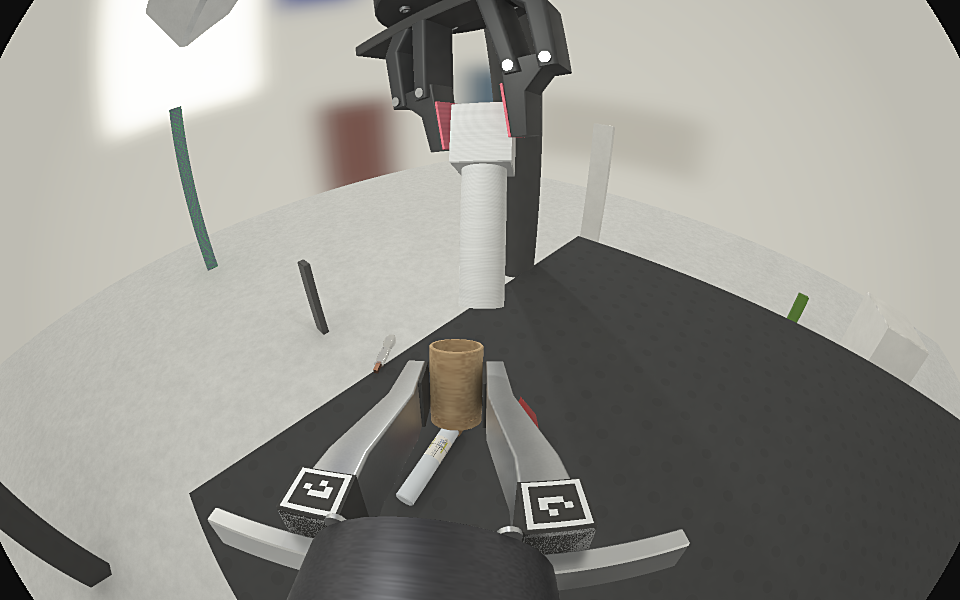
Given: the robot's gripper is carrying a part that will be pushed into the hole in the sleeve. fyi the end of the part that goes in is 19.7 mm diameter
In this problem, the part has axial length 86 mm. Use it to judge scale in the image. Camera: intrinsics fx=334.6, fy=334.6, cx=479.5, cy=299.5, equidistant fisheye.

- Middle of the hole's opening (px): (456, 345)
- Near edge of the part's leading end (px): (482, 308)
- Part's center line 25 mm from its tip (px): (482, 247)
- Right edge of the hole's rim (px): (480, 345)
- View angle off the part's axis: 82.2°
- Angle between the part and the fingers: 19.1°
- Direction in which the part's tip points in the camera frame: [-0.02, 0.99, 0.12]
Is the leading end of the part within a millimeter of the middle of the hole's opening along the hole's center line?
No
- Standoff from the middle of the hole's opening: 20.3 mm
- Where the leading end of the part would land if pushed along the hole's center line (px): (480, 350)
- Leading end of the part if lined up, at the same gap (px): (456, 302)
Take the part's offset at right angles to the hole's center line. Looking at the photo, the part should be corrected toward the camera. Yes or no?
No
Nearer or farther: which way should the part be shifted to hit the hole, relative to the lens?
Farther
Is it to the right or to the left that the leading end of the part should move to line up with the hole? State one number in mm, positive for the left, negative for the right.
10.9
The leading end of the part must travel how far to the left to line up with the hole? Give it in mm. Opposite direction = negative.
10.9
